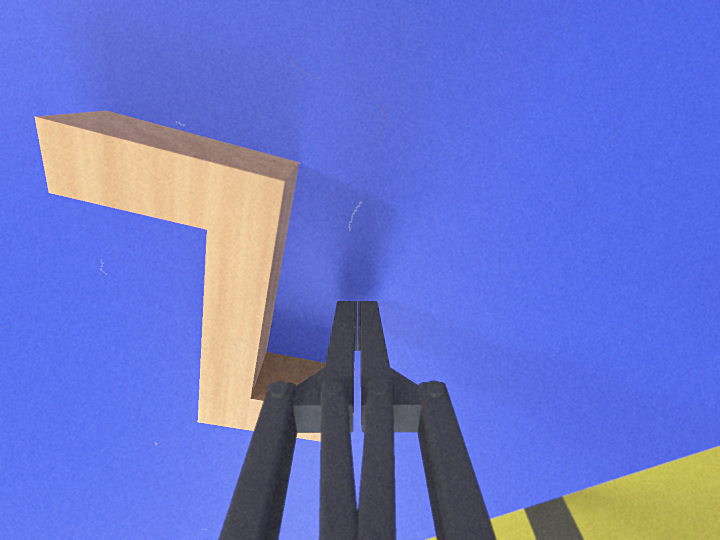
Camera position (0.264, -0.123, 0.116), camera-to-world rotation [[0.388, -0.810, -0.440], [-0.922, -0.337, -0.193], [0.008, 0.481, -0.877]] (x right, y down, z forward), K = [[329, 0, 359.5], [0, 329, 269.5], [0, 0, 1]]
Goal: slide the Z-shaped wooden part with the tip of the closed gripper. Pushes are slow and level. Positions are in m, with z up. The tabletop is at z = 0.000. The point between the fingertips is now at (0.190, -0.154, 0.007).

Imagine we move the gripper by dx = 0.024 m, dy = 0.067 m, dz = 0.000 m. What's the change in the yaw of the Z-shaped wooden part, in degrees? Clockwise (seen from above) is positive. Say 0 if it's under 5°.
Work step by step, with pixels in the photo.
The push goes from (357, 312) to (199, 195).
In the photo, it goes mostly left.
The center of mass is at (243, 304). Projected to the push's height, it's at (248, 295).
The push's line passes above the center of mass.
Pushing left, above the center of mass, turns it counterclockwise.
Answer: -27

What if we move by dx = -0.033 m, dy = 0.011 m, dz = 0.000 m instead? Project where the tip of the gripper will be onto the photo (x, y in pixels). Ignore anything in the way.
(307, 360)
